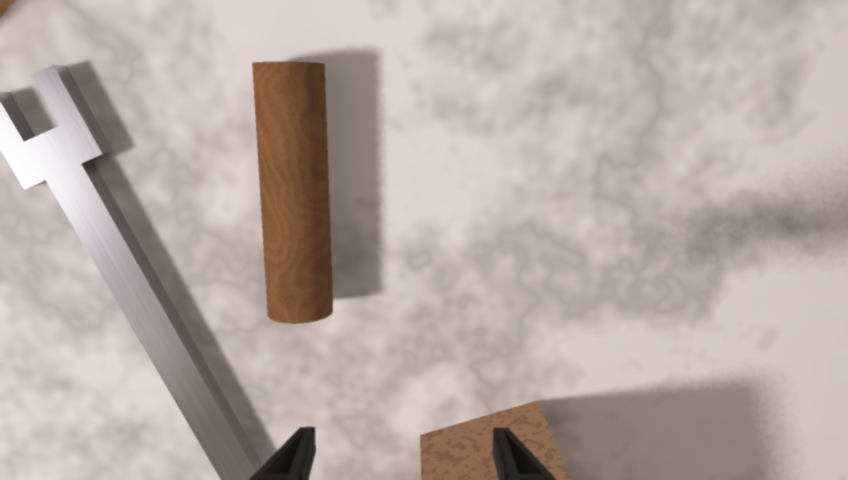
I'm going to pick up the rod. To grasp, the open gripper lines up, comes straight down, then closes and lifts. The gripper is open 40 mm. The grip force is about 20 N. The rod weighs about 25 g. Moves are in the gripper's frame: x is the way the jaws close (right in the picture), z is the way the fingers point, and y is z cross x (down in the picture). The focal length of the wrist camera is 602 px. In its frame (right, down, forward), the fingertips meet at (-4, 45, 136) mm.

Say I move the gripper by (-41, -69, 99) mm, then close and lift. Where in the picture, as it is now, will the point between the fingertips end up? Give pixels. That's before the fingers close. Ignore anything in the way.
(293, 111)

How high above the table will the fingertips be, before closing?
6 mm

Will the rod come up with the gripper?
Yes.

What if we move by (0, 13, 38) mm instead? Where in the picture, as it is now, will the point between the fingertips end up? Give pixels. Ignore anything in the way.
(404, 405)

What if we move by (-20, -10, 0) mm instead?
(316, 397)
